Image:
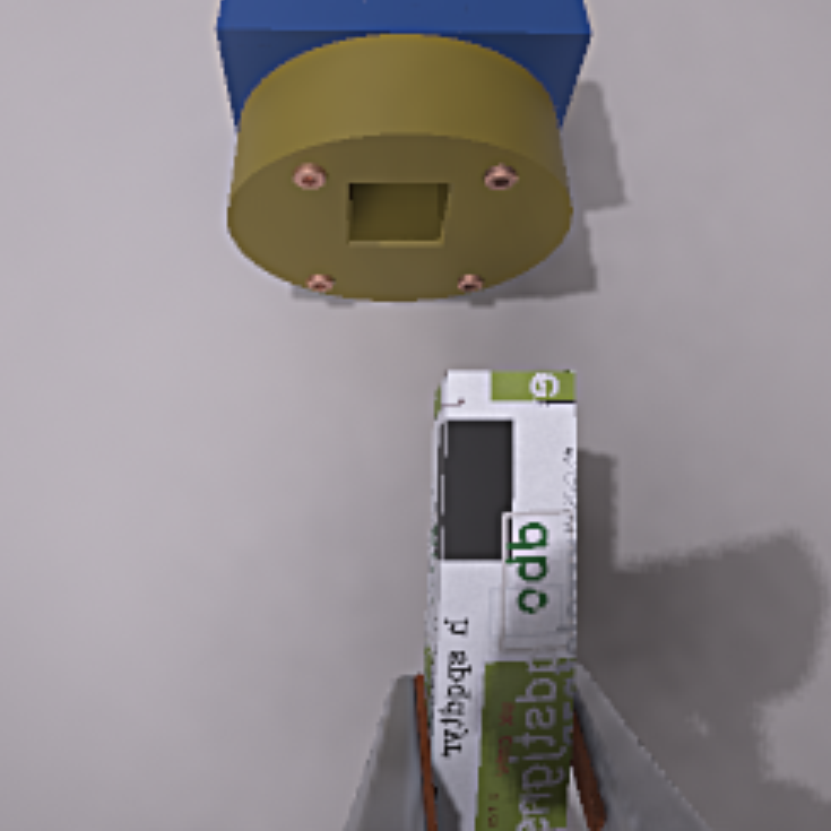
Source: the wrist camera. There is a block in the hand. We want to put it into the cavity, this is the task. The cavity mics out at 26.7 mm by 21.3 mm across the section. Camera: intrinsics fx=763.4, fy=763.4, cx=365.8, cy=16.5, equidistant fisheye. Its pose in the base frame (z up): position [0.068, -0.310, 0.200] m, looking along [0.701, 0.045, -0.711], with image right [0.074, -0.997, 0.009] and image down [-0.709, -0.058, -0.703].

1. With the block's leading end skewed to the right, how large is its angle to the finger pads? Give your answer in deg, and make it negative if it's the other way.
+3

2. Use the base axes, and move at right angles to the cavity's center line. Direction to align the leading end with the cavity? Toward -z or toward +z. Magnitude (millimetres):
20.8 mm -z

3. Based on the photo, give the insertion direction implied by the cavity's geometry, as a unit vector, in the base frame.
[1.00, 0.06, 0.00]

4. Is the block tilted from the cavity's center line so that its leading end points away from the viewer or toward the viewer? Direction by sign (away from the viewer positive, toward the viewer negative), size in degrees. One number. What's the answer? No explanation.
-7

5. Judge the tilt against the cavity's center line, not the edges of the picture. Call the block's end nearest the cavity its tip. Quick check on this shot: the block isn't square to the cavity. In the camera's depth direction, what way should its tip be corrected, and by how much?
Away from the camera, 7°

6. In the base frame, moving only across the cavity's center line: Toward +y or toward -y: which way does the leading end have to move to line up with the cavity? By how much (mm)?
16.1 mm +y

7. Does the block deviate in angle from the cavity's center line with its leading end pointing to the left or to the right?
right

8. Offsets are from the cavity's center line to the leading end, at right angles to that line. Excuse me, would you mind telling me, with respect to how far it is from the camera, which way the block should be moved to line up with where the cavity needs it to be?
Farther from the camera

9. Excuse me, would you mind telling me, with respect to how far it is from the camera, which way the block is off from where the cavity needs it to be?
Too near the camera

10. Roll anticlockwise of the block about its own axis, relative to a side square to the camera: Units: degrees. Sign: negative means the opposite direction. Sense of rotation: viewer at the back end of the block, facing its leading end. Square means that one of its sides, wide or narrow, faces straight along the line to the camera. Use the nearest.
-9

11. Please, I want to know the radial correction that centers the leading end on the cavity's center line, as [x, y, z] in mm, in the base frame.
[-1.0, 16.1, -20.8]

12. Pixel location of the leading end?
[498, 384]

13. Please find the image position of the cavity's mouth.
[397, 216]

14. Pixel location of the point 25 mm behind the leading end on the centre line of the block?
[497, 525]

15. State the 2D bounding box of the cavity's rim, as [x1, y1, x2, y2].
[349, 184, 450, 244]

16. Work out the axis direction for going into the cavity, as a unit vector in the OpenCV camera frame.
[0.01, -0.71, 0.70]

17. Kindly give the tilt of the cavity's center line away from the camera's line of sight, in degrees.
60

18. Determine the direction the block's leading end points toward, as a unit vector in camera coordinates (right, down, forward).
[0.05, -0.80, 0.60]

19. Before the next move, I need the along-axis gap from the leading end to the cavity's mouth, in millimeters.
46.3

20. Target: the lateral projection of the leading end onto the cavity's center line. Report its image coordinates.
[399, 416]

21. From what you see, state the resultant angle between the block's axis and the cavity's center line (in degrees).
8
